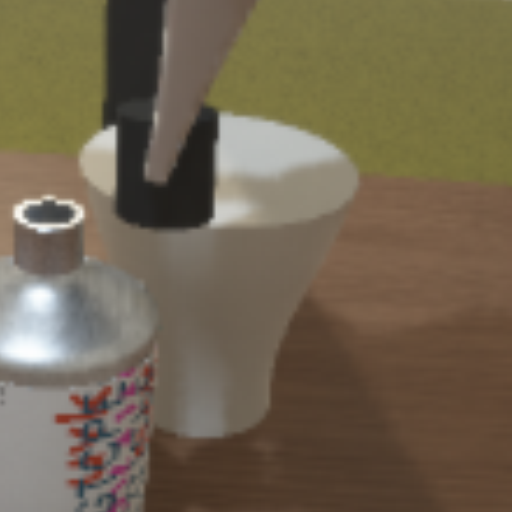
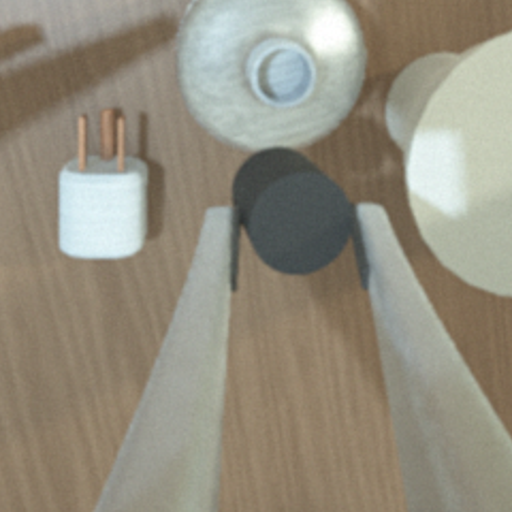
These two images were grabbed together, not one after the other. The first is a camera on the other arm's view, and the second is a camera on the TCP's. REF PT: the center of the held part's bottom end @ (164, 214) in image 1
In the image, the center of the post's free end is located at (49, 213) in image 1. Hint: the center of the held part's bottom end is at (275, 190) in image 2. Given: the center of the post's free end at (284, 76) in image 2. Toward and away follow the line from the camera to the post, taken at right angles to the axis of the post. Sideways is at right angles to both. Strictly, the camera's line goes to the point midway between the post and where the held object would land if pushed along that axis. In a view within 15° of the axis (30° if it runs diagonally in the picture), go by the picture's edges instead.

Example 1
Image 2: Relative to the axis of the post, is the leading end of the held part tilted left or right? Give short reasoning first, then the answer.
Leading end at (275, 190)
20 mm back along its center line: (299, 221)
If it were straight, that would be at (288, 225)
The difference has a component of 11.8 px right
At about 5.19 px/mm, that's 11.8 / 5.19 = 2.3 mm
Its tail end leans asin(2.3 / 20) = 7° that way, so its leading end points left
Answer: left
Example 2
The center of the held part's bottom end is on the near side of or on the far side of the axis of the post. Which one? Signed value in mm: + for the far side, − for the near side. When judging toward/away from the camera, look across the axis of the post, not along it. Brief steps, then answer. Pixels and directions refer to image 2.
Image 2: leading end at (275, 190), post at (284, 76)
Image 1: leading end at (164, 214), post at (49, 213)
Let g be the gap along the axis, d the offset away from image 2's camera, and s the offset to the right in image 2
s ≈ -13.3 mm
In image 2 it looks 18.4 mm out along the axis: 0.2 g + 0.95 d + 0.23 s = 18.4
In image 1 it looks 0.2 mm out along the axis: 0.9 g + 0.08 d + 0.42 s = 0.2
Solving: g = 4.5 mm, d = 21.6 mm
Answer: 21.6
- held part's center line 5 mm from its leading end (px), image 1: (165, 190)
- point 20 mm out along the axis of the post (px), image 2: (297, 92)
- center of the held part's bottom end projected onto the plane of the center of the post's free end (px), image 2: (273, 184)
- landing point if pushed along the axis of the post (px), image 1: (162, 233)
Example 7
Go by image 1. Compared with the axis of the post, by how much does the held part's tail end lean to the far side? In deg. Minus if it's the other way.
7
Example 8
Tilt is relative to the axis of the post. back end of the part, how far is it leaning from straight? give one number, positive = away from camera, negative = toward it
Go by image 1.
+7°
